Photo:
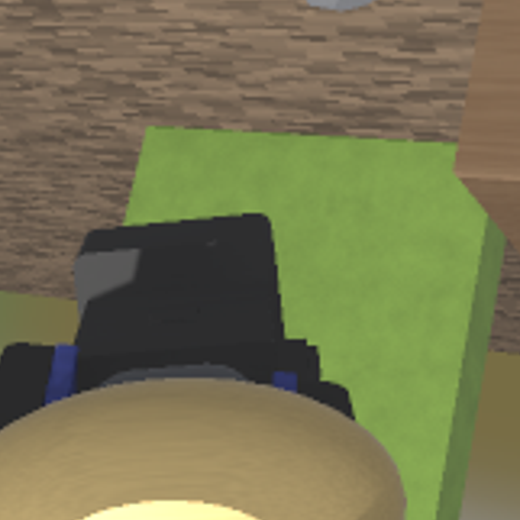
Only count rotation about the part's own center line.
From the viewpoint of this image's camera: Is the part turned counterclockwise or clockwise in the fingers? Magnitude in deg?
13 degrees counterclockwise
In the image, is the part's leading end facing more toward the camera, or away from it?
Away
